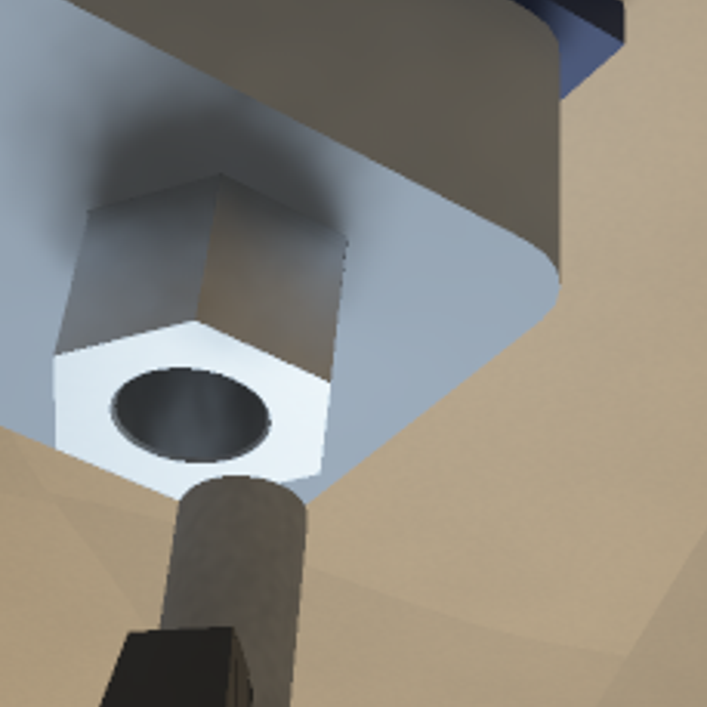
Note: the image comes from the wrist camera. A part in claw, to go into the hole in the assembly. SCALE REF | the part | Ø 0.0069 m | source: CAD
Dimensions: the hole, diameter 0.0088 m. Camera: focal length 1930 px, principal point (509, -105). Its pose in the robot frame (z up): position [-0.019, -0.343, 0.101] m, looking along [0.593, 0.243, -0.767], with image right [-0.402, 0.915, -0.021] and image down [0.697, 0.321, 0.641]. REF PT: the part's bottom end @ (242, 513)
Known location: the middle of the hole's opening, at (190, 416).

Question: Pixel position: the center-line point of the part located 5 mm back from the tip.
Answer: (232, 599)
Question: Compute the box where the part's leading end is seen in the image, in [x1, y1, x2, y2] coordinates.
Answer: [178, 475, 307, 550]
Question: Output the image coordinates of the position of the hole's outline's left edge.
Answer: (114, 406)
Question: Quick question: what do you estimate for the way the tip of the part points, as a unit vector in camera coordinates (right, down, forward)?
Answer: [0.00, -0.62, 0.78]
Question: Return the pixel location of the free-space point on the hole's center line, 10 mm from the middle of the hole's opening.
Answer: (163, 575)
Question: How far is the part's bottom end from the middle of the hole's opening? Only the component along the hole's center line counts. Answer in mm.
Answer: 8.5 mm
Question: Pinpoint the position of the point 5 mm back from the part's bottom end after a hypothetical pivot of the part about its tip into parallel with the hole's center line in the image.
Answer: (230, 600)
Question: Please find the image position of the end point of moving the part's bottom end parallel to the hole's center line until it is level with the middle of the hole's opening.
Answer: (262, 380)
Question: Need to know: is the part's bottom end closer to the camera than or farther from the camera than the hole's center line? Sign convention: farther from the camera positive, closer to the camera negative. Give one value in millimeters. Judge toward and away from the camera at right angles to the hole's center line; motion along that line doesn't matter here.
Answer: -4.4
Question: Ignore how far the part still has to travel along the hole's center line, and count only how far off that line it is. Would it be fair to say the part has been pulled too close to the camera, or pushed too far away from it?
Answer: pulled
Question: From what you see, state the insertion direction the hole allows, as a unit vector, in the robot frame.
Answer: [0.00, 0.00, -1.00]
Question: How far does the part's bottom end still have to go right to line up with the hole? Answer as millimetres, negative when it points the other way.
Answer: -3.7
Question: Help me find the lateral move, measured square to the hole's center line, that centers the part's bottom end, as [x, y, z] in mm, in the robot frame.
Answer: [5.1, -2.6, 0.0]
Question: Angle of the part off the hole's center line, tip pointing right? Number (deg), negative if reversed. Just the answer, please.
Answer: -1
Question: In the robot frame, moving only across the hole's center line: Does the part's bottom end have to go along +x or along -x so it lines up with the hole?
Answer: +x
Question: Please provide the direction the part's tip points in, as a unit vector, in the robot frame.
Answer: [0.03, -0.01, -1.00]
